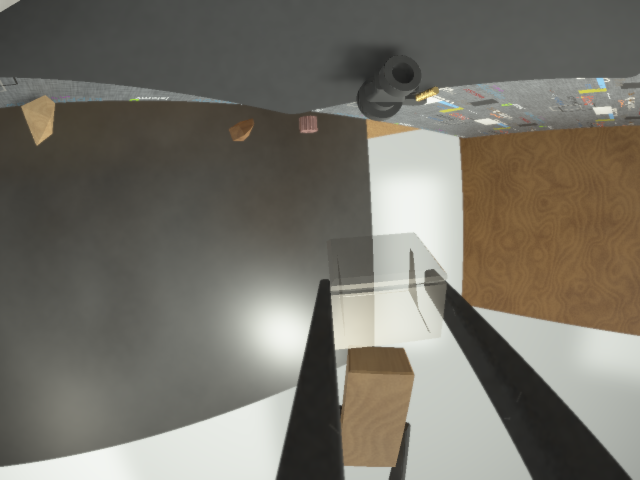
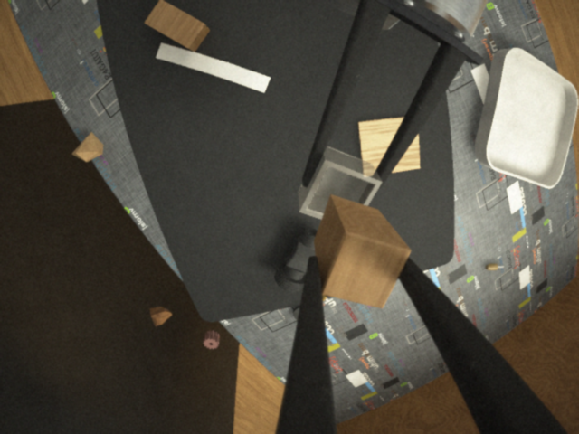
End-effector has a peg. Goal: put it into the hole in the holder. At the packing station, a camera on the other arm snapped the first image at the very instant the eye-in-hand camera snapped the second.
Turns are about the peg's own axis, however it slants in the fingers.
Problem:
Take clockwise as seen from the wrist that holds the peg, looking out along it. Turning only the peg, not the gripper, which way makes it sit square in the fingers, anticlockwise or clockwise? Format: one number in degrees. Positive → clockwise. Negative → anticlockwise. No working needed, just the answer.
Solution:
-22.6
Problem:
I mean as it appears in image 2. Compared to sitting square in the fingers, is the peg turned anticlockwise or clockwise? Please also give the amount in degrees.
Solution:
clockwise, 22.6°
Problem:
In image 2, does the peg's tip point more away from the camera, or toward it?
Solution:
away
